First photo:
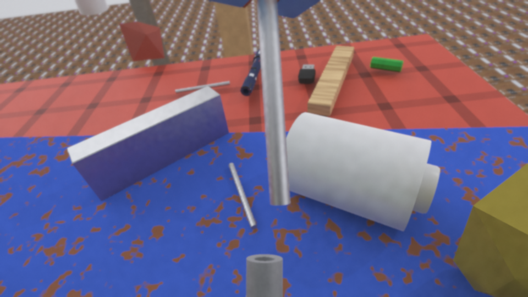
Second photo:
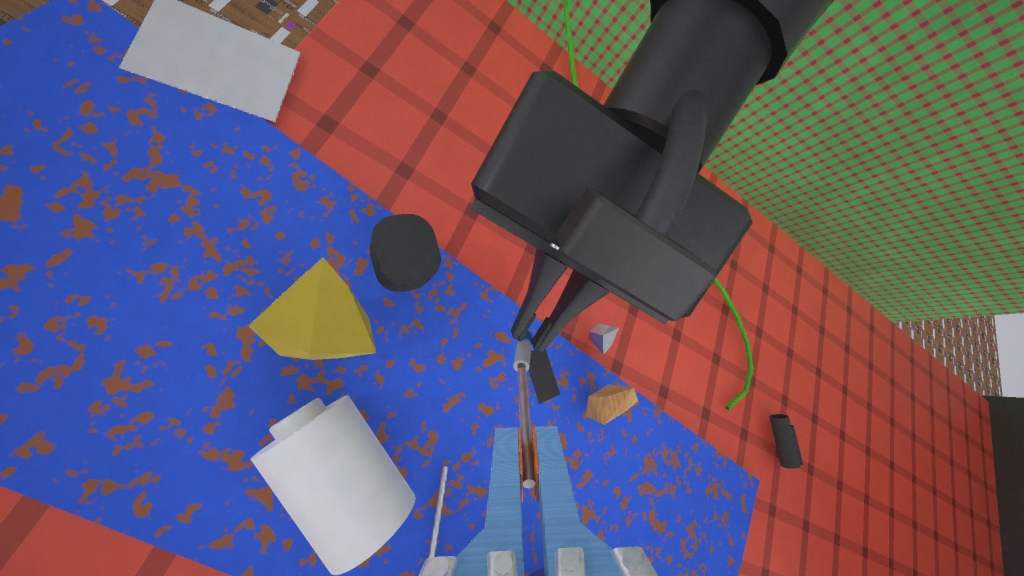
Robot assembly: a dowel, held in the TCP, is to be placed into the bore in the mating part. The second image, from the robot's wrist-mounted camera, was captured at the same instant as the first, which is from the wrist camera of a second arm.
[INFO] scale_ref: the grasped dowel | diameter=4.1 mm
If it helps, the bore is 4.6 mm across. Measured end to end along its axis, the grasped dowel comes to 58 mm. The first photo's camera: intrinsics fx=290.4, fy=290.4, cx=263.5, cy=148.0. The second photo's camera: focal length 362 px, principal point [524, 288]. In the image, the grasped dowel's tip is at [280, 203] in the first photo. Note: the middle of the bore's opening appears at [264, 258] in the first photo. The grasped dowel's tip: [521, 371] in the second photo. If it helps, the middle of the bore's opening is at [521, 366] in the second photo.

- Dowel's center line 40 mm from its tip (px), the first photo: [267, 5]
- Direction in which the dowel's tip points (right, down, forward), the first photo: [0.07, 1.00, 0.01]
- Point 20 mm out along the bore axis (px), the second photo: [517, 396]
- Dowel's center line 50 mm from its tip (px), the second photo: [527, 463]
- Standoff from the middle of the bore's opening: 0.0126 m
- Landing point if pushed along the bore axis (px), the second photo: [524, 353]
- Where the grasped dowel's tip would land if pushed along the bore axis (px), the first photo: [280, 268]
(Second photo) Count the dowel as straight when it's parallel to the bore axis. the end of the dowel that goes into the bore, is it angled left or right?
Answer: left
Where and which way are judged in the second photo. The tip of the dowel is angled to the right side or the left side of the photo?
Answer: It is angled to the left side.
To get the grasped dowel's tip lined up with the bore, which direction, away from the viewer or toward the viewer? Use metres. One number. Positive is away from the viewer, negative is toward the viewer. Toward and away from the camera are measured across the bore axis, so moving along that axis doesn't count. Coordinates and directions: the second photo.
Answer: 0.0087
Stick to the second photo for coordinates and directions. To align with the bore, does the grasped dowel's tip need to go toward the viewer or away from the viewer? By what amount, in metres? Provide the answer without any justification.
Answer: Away, 0.0087 m
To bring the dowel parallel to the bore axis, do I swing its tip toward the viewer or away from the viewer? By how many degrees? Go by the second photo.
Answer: Toward, 6 degrees
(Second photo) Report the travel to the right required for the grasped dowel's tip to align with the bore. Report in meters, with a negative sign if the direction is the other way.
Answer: -0.0006
